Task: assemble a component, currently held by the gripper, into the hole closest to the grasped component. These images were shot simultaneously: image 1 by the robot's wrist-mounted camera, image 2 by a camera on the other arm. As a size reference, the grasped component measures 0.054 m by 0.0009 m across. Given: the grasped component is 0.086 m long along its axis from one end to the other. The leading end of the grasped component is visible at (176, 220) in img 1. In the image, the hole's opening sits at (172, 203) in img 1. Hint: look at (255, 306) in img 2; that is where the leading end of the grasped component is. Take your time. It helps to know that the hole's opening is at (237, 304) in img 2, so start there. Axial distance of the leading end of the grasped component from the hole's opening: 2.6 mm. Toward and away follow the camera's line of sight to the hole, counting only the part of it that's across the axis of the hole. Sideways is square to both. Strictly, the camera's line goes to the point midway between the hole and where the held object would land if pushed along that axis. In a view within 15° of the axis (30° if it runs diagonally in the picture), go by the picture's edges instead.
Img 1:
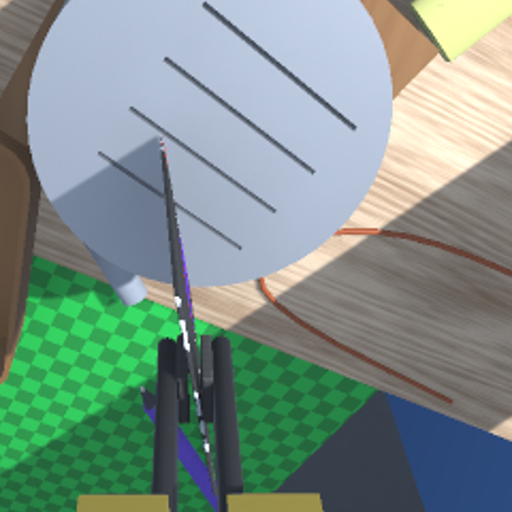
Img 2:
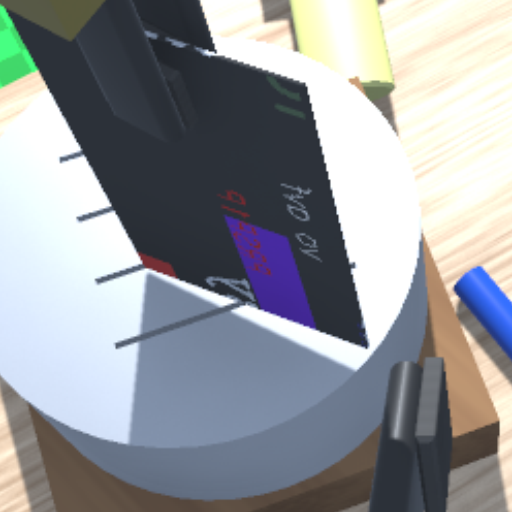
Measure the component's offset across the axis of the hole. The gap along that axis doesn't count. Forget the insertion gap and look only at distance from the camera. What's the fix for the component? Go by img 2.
Move it away from the camera.
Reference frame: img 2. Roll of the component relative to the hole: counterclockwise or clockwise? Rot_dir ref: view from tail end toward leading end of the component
Clockwise
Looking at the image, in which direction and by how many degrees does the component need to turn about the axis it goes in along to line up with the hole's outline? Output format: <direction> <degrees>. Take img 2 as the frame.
counterclockwise 44
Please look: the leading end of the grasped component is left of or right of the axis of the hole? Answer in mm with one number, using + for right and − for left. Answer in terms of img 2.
3.4
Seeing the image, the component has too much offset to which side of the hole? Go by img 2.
The right
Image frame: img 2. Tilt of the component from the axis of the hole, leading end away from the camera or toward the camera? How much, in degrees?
Toward, 5°
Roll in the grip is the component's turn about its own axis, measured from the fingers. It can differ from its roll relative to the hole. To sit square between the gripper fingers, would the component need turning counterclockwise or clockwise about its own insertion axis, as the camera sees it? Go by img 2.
Clockwise
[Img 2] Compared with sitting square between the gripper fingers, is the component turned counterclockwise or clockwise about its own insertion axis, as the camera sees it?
Counterclockwise
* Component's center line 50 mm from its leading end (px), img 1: (186, 310)
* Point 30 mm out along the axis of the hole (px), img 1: (171, 256)
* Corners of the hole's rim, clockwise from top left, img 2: (118, 342), (351, 262), (353, 268), (120, 347)
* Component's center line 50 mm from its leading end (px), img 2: (200, 170)
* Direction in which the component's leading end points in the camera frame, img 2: [0.02, 0.44, 0.90]
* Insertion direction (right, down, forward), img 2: [-0.01, 0.36, 0.93]
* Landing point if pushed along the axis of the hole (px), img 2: (257, 311)
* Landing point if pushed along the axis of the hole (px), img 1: (176, 216)
